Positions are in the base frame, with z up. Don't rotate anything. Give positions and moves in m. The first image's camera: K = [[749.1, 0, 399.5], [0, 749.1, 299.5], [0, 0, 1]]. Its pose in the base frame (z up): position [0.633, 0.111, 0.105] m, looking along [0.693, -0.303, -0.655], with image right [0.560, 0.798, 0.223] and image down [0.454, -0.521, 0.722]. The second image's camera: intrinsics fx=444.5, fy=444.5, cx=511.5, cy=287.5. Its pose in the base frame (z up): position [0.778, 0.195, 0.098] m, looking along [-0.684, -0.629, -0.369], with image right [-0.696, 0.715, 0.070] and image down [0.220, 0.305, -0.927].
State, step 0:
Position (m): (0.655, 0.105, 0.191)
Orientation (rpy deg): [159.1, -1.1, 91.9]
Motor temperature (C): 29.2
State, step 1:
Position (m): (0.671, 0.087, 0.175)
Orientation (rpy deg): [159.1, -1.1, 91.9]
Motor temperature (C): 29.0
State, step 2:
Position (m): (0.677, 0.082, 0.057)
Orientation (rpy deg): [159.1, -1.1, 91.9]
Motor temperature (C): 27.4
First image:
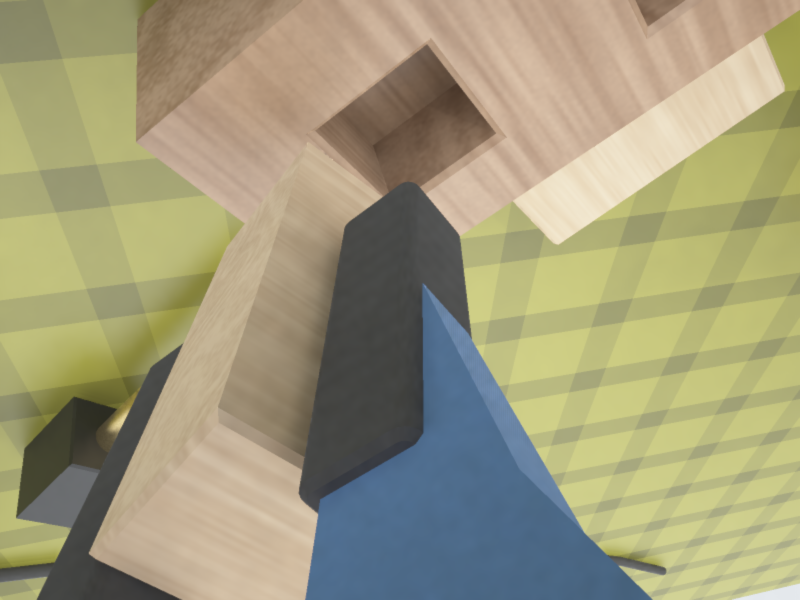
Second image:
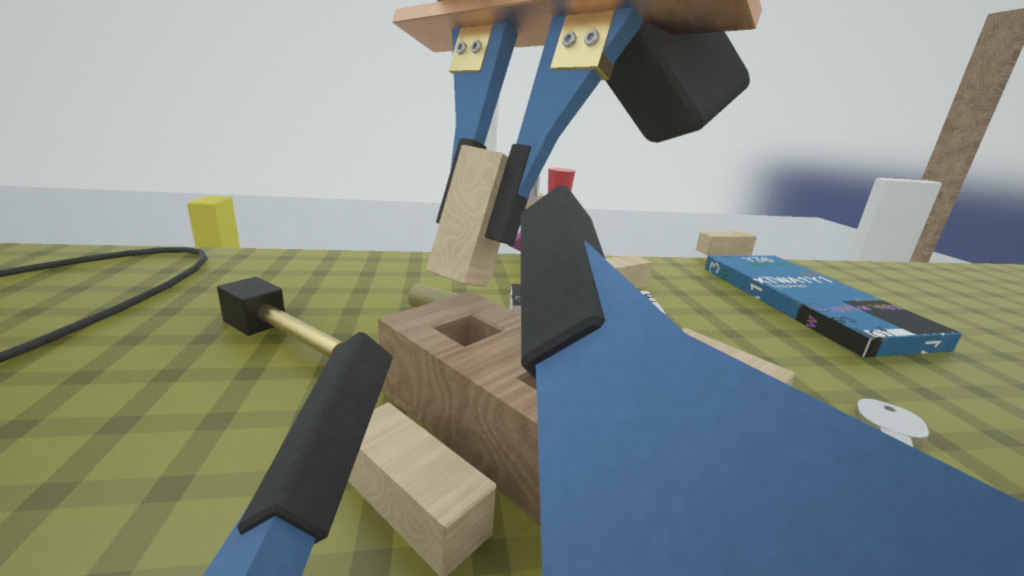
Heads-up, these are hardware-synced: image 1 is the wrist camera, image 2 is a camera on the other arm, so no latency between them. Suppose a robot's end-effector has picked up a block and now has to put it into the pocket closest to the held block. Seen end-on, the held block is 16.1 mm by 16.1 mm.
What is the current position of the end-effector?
(0.677, 0.082, 0.057)
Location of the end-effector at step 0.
(0.655, 0.105, 0.191)
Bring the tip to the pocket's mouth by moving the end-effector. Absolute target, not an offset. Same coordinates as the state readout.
(0.682, 0.094, 0.045)
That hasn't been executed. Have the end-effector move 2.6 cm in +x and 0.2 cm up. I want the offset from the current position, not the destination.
(0.026, 0.000, 0.002)
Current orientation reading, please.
[159.1, -1.1, 91.9]
